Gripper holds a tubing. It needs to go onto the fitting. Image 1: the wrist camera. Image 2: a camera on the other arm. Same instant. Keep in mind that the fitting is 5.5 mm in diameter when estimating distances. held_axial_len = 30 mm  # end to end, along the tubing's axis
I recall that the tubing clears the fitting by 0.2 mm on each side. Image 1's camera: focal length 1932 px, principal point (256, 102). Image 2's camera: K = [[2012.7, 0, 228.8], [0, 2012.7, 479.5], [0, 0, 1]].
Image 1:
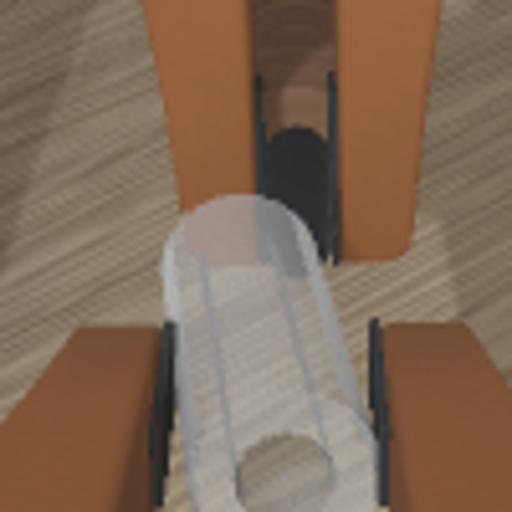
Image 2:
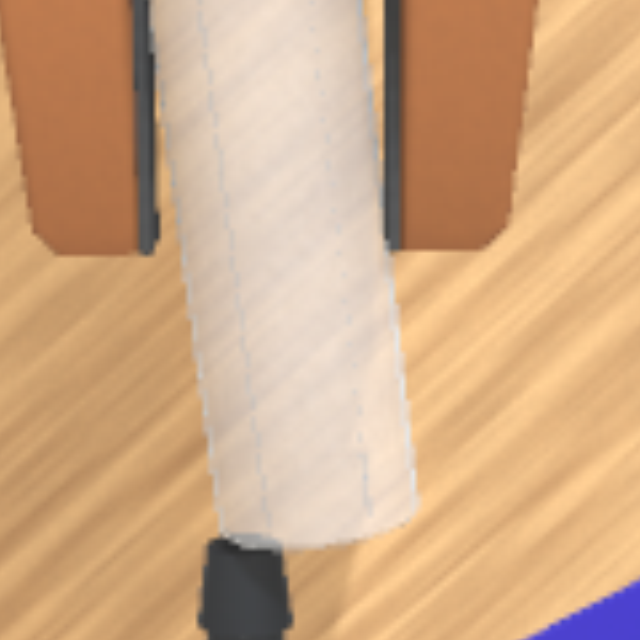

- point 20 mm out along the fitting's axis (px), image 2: (237, 187)

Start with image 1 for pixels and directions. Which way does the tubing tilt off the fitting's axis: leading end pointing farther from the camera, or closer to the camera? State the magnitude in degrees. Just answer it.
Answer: 0°
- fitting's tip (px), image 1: (298, 253)
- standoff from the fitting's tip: 1.3 mm
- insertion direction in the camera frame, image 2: [0.02, 0.96, 0.27]
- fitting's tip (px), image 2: (244, 544)
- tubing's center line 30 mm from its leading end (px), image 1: (284, 478)

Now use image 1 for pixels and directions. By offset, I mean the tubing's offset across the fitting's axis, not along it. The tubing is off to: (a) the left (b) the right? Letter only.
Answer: a

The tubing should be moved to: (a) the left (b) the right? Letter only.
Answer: b
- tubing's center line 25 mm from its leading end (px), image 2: (262, 70)
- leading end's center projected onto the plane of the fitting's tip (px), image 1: (239, 257)
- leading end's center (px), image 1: (239, 265)

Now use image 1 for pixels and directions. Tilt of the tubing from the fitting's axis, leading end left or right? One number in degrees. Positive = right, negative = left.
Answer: -6

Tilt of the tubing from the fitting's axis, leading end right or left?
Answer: left
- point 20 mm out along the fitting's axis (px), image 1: (299, 382)
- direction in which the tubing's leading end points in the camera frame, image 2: [0.13, 0.96, 0.26]
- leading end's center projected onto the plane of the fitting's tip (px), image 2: (319, 542)
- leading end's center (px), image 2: (319, 520)

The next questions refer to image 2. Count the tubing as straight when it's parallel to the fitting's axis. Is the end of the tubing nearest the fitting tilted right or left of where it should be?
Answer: right

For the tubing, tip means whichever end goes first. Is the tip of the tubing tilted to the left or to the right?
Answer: The tip is tilted to the right.

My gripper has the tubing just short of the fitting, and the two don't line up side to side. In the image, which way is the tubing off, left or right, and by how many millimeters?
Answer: Right, 4.2 mm

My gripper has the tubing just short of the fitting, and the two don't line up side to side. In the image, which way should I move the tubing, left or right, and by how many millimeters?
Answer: Left, 4.2 mm
